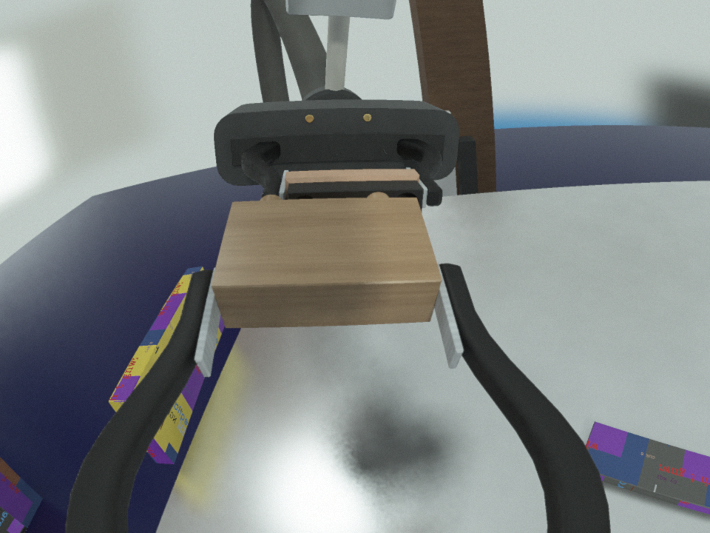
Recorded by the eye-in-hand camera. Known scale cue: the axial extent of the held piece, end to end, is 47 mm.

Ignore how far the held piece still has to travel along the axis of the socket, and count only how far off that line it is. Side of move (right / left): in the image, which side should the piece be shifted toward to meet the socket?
Right
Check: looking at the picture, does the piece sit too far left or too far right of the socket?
Too far left
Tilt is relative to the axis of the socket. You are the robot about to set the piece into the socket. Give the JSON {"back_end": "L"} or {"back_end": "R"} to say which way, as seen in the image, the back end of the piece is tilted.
{"back_end": "L"}
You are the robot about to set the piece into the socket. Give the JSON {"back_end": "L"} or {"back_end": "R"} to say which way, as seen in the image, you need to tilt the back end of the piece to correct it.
{"back_end": "R"}
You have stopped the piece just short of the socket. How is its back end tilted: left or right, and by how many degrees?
Left, 4°
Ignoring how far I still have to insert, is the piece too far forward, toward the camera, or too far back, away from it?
It's too far forward.
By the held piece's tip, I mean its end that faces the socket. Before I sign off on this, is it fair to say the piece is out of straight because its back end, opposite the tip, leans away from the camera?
Yes
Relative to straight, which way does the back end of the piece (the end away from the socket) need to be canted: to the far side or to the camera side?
Camera side
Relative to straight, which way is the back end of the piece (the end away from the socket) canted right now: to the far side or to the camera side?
Far side
